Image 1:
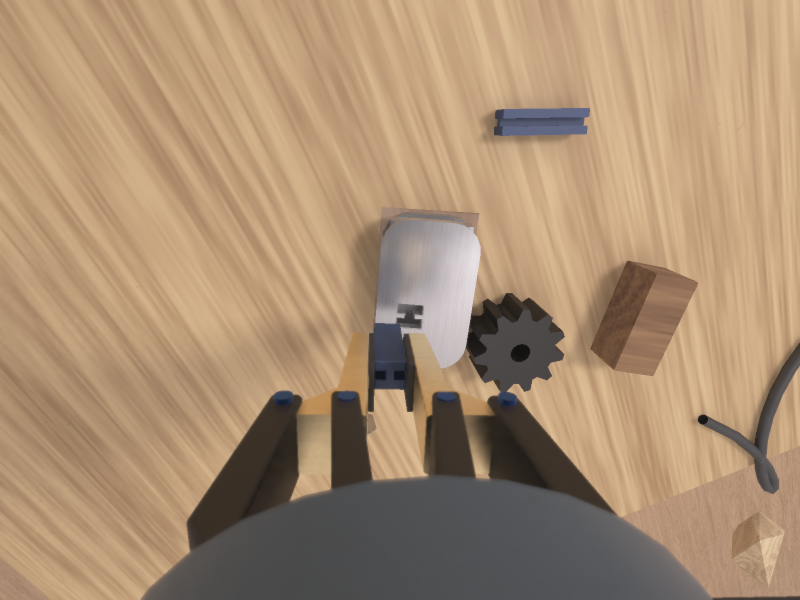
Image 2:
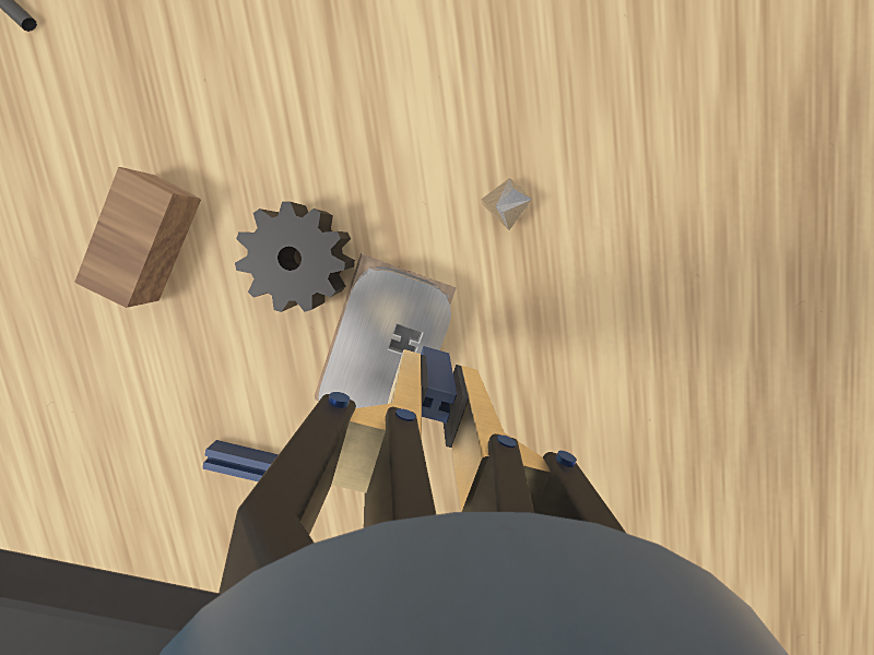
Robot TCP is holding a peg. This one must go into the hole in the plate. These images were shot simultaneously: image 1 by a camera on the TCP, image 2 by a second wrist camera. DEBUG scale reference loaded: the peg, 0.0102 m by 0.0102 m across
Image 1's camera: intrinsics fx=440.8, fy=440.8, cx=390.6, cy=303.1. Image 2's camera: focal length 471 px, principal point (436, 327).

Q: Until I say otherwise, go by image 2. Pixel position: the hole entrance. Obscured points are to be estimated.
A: (405, 340)
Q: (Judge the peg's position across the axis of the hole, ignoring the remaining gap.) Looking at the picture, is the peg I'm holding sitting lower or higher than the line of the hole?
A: lower
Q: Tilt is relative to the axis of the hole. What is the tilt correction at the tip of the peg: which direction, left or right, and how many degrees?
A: Left, 3°
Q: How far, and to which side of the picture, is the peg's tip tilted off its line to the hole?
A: 3° to the right
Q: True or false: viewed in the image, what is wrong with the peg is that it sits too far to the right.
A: True
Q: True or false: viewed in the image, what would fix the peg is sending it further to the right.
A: False
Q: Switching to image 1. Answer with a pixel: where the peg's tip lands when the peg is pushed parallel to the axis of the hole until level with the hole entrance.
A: (387, 315)
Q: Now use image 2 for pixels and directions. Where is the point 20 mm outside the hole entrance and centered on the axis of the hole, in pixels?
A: (407, 353)
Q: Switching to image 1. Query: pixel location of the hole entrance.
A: (409, 316)
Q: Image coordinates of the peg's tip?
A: (386, 334)
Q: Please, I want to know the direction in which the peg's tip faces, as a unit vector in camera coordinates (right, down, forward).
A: [-0.04, -0.29, 0.96]
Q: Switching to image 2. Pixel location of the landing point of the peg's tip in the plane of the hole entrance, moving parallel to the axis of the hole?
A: (428, 347)
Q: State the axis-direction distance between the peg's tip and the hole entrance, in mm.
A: 20.0
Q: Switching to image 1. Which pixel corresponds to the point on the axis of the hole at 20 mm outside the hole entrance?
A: (411, 336)
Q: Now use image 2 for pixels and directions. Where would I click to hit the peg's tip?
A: (432, 361)
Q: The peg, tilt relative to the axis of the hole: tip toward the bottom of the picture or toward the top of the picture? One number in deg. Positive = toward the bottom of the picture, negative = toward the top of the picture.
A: -4
